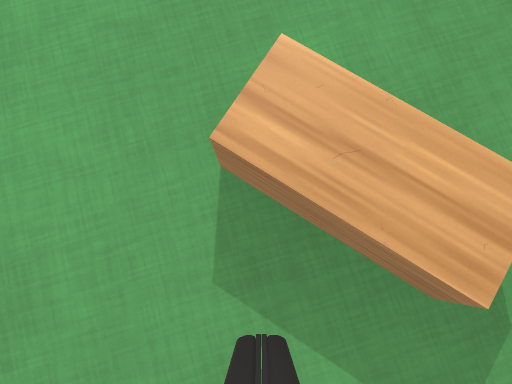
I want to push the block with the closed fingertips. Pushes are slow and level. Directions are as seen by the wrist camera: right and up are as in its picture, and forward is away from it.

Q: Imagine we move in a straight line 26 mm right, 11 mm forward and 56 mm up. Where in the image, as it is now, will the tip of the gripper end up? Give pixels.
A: (344, 145)

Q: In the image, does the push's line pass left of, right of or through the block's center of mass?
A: Left of it

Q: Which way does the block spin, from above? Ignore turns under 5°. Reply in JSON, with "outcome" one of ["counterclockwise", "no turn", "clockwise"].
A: {"outcome": "clockwise"}
